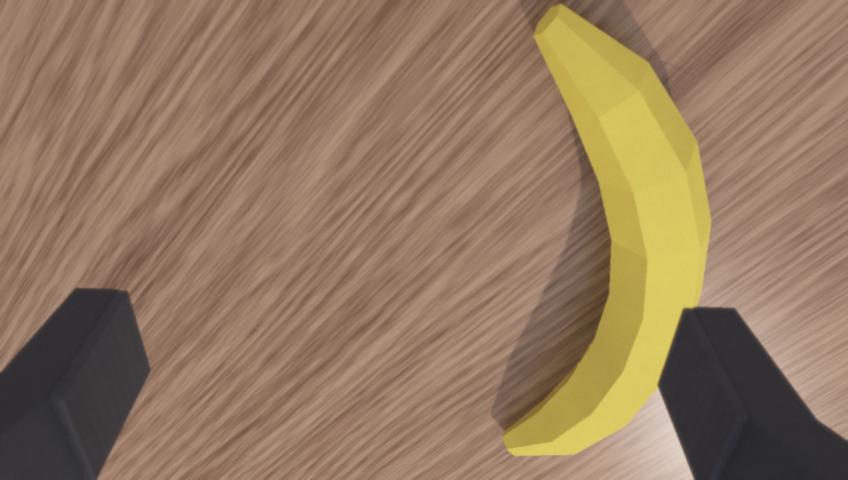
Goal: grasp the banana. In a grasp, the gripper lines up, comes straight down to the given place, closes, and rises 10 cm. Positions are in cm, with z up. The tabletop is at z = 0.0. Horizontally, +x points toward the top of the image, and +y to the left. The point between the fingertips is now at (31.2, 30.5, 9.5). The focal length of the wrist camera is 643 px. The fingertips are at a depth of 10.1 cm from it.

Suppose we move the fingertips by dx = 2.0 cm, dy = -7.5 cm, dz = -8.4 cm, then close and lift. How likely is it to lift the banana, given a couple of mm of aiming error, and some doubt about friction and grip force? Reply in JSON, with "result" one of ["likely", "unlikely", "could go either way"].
{"result": "unlikely"}

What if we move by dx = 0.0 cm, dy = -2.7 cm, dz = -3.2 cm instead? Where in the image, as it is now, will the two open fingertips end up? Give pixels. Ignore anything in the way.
(335, 220) and (752, 234)

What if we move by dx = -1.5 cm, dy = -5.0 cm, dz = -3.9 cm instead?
(450, 263) and (827, 275)
